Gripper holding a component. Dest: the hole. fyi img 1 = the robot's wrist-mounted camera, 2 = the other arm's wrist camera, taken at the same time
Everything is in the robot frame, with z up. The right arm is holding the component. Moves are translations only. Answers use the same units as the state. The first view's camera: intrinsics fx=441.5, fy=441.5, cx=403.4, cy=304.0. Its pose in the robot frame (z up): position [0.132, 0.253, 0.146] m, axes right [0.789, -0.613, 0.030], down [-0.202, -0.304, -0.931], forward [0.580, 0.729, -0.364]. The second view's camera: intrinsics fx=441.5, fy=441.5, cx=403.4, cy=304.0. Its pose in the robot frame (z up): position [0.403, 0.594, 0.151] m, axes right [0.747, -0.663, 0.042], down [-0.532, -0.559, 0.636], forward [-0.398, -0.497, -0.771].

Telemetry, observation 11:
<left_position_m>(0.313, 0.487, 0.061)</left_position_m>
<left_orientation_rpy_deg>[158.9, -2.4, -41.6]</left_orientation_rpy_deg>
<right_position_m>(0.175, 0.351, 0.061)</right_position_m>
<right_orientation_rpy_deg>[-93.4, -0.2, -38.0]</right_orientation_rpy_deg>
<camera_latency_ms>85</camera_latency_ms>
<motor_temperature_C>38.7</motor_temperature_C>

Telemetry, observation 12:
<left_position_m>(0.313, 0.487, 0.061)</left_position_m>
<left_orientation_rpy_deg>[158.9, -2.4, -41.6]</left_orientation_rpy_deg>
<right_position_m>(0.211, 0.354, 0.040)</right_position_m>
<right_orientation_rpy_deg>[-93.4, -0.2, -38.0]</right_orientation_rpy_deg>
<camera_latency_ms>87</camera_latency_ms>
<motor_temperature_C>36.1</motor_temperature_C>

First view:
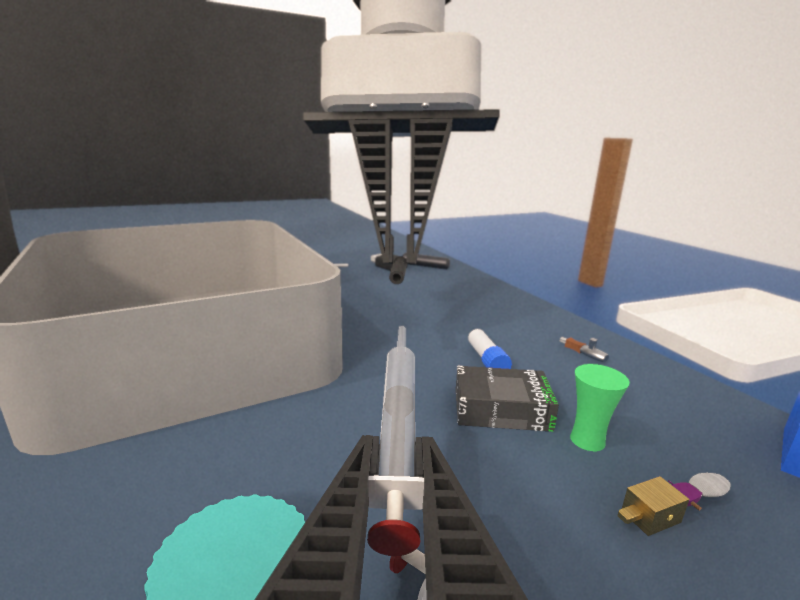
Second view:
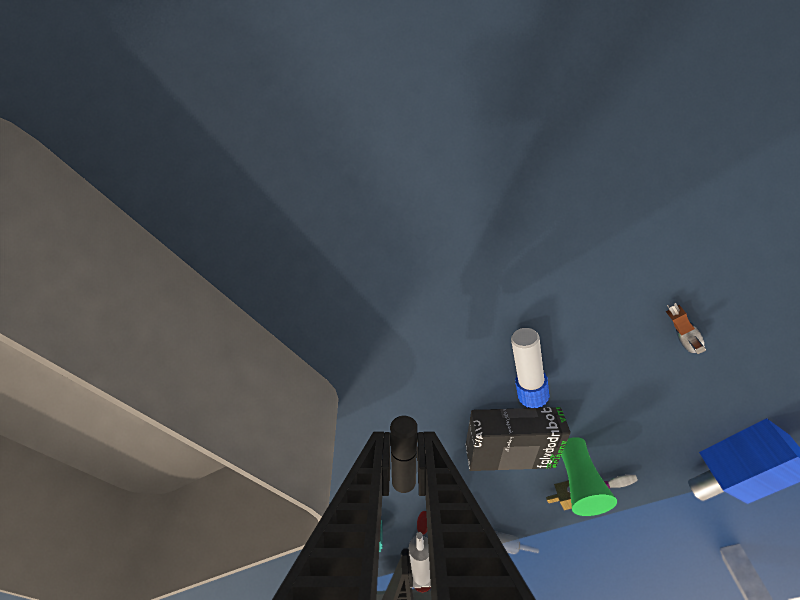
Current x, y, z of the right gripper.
(0.211, 0.354, 0.040)

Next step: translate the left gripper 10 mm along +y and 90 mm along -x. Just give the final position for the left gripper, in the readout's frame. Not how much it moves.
(0.223, 0.497, 0.061)

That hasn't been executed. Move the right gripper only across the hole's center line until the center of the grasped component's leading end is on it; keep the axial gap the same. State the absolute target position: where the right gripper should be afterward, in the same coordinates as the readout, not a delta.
(0.205, 0.360, 0.047)

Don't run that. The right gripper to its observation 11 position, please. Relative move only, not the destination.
(-0.036, -0.003, 0.021)
